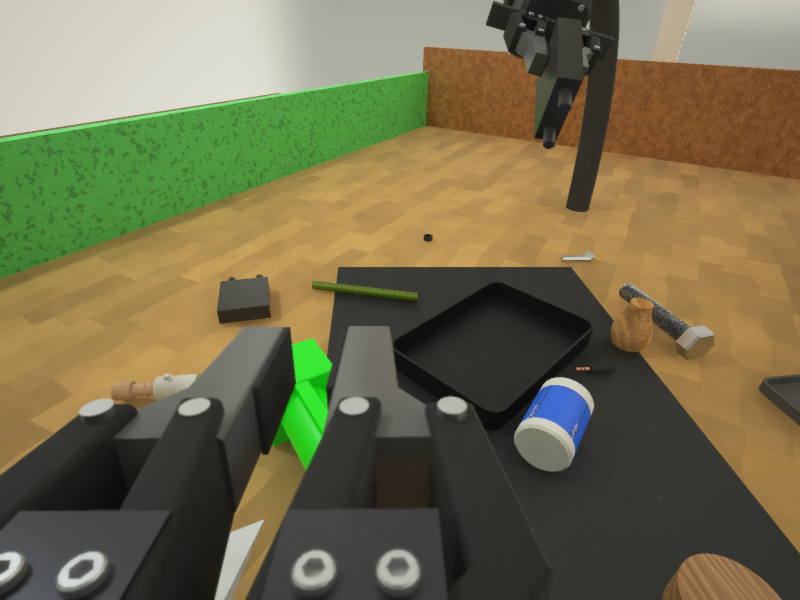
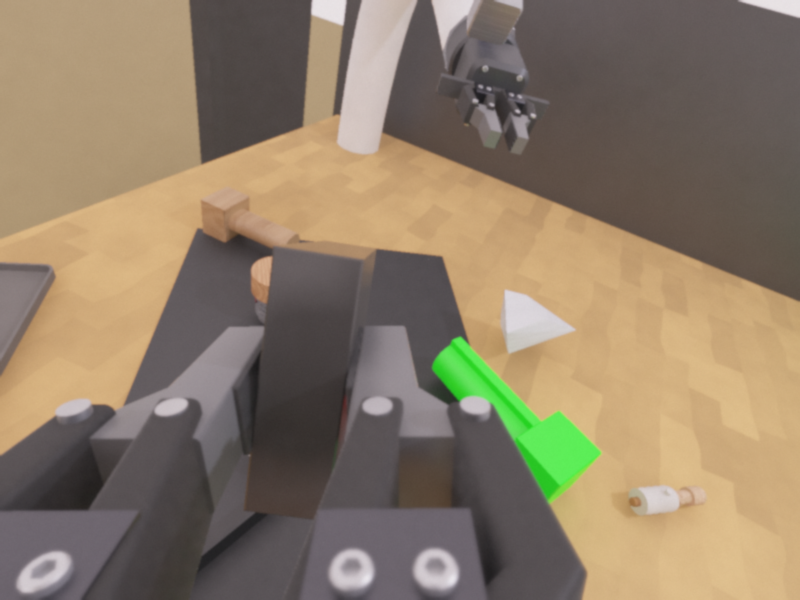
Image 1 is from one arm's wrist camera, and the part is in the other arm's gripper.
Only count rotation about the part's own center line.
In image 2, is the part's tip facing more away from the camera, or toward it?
away

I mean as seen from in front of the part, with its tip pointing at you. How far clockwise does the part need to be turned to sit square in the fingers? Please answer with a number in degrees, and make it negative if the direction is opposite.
9

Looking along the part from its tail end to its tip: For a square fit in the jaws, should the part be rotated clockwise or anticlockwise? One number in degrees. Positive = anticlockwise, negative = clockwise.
9

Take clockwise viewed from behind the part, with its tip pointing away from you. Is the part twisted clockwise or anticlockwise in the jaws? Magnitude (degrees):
clockwise, 9 degrees
